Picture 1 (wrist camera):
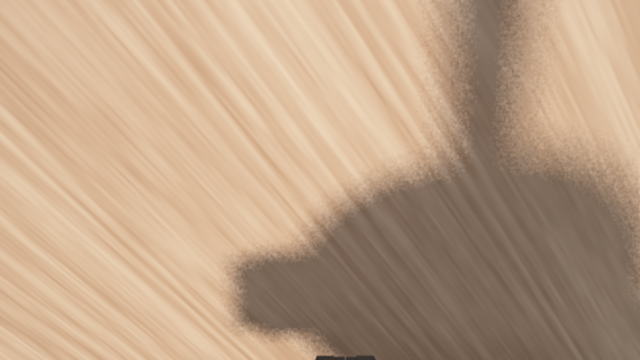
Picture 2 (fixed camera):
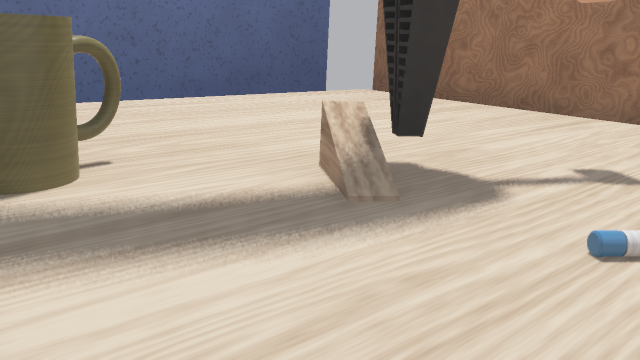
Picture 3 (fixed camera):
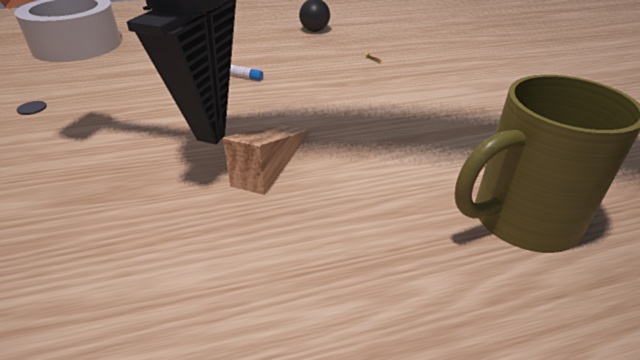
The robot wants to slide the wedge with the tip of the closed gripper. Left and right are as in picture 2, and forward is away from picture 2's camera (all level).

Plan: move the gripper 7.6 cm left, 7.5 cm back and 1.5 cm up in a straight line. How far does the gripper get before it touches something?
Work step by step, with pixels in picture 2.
Path of the gripper's tip: (407, 134) to (285, 122)
Height above the table: 2.5 cm to 4.0 cm
After 2.1 cm, a finger hits the wedge at (372, 124).
Answer: About 2.1 cm
